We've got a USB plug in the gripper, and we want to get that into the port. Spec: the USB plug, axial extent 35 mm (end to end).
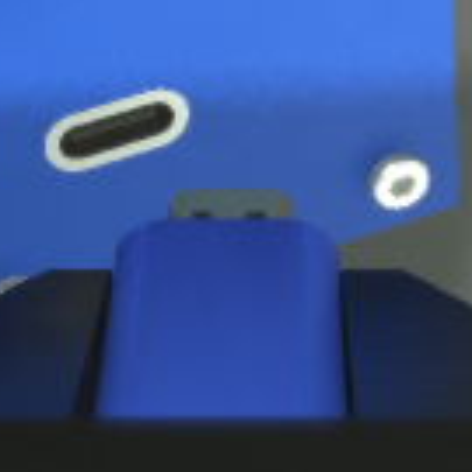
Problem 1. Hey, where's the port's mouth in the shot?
[117, 130]
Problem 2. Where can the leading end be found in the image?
[230, 202]
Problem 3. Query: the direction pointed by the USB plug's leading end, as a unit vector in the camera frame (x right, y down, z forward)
[0.00, -0.62, 0.78]
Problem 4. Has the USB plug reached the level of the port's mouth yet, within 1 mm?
No
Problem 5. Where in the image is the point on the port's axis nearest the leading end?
[160, 226]
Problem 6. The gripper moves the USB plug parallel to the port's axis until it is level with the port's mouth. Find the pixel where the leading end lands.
[182, 108]
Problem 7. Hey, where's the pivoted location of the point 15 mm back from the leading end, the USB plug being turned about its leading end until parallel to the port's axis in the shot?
[304, 348]
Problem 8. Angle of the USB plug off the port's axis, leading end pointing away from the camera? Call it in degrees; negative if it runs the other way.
+10
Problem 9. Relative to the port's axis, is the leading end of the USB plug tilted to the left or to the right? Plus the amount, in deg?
17 degrees right
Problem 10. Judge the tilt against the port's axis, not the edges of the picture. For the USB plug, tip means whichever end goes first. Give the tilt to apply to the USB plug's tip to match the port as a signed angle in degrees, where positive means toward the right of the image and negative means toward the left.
-17°
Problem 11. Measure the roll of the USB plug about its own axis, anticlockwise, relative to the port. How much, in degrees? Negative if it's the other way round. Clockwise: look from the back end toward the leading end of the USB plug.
-7
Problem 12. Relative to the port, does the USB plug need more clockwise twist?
No.
